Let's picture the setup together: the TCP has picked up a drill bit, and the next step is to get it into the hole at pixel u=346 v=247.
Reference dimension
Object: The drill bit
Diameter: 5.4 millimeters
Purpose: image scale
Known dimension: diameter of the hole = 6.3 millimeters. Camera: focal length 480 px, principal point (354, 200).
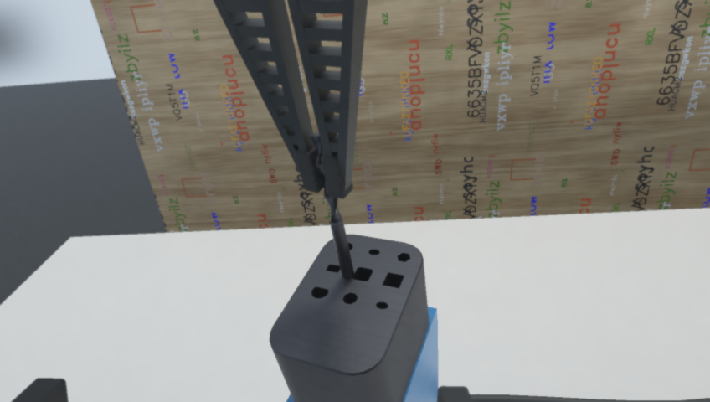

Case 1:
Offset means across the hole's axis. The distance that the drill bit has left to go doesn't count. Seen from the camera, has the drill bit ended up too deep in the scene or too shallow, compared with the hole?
Too shallow
